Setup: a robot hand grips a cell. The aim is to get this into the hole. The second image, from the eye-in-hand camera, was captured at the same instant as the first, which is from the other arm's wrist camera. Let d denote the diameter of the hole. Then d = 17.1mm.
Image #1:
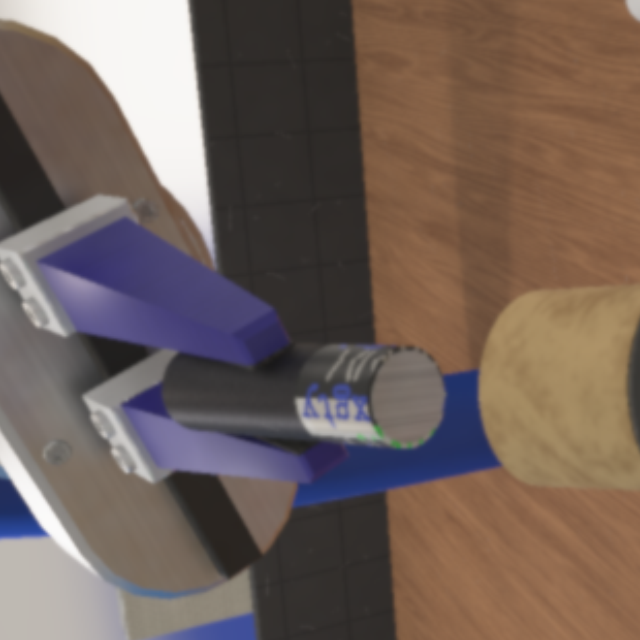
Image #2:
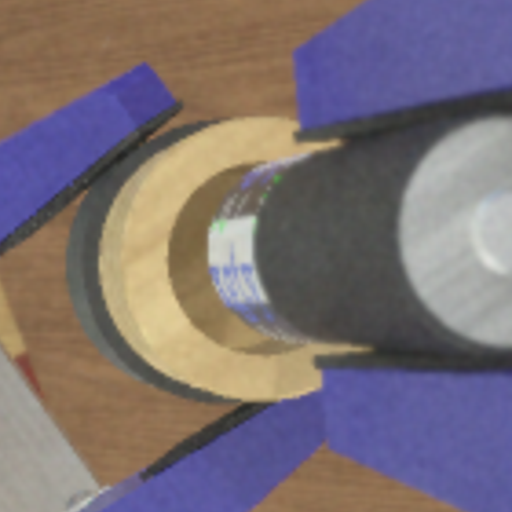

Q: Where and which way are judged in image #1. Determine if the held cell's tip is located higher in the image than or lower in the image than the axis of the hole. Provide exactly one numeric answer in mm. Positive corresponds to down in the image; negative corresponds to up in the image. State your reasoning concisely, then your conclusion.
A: Tip at (409, 396), hole at (543, 388)
Gap along the axis ≈ 23.3 mm
Pushed straight in, it lands at (539, 395)
Its miss has a component of 7.8 px down in the image
Scale that way ≈ 7.78 px/mm
Offset = 7.8 / 7.78 = 1.0 mm
Answer: 1.0

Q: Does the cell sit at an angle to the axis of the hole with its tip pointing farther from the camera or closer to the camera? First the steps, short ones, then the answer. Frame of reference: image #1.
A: Tip at (409, 396)
50 mm back along its center line: (200, 386)
If it were straight, that would be at (184, 398)
The difference has a component of 15.6 px farther from the camera
At about 5.4 px/mm, that's 15.6 / 5.4 = 2.9 mm
Its rear end leans asin(2.9 / 50) = 3° that way, so its tip points closer to the camera
Answer: Closer

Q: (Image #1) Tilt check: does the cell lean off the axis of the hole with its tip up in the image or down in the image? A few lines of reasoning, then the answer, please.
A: Tip at (409, 396)
50 mm back along its center line: (200, 386)
If it were straight, that would be at (184, 398)
The difference has a component of 11.9 px up in the image
At about 6.22 px/mm, that's 11.9 / 6.22 = 1.9 mm
Its rear end leans asin(1.9 / 50) = 2° that way, so its tip points down in the image
Answer: Down
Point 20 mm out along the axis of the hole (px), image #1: (430, 389)
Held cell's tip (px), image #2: (296, 249)
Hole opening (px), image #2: (263, 258)
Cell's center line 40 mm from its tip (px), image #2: (455, 236)
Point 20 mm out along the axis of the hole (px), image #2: (303, 255)
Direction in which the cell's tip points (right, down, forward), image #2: [-0.25, 0.06, 0.96]
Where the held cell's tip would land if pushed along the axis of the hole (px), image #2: (251, 253)
